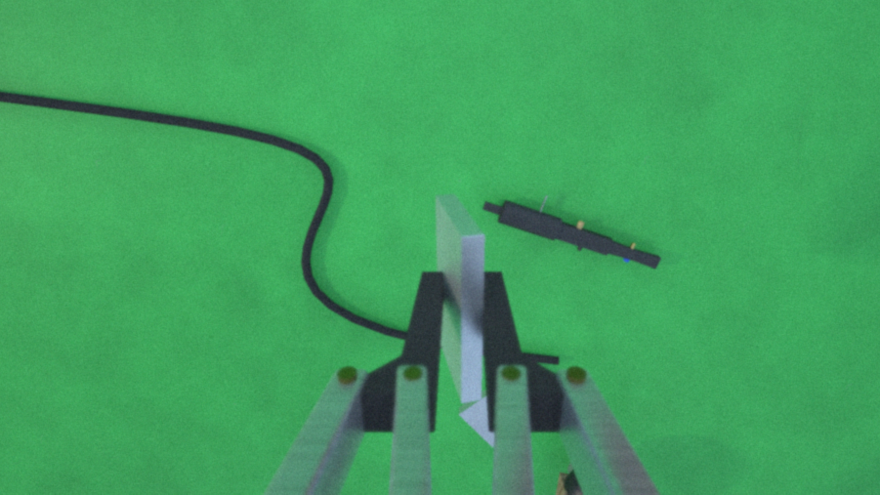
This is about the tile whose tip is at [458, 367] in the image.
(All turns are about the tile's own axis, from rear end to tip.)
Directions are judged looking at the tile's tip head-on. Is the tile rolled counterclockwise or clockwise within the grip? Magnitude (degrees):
clockwise, 15°
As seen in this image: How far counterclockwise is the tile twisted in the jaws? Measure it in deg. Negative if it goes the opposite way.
15
